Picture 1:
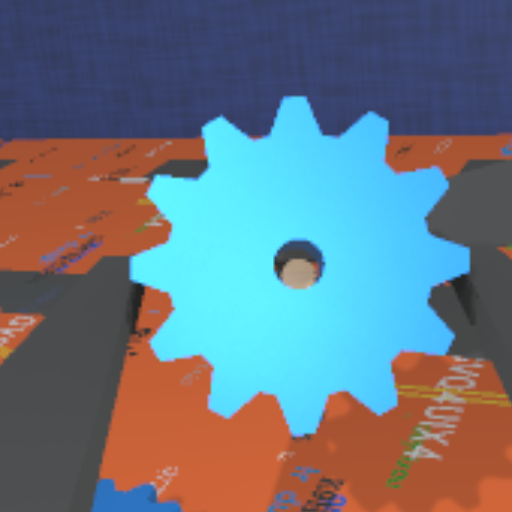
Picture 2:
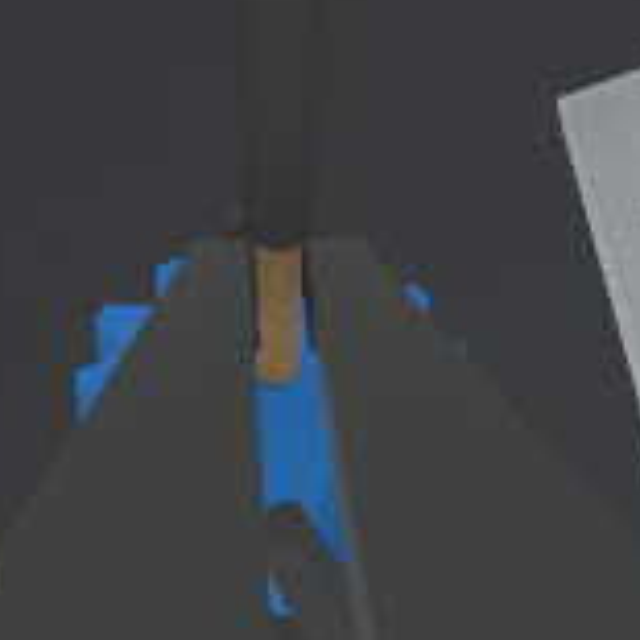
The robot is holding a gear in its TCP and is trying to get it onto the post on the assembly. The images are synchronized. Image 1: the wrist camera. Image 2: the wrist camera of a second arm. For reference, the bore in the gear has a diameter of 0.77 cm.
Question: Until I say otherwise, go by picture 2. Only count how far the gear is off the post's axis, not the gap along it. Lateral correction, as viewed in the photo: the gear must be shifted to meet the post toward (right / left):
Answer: Right
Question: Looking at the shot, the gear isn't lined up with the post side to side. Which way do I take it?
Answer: Right
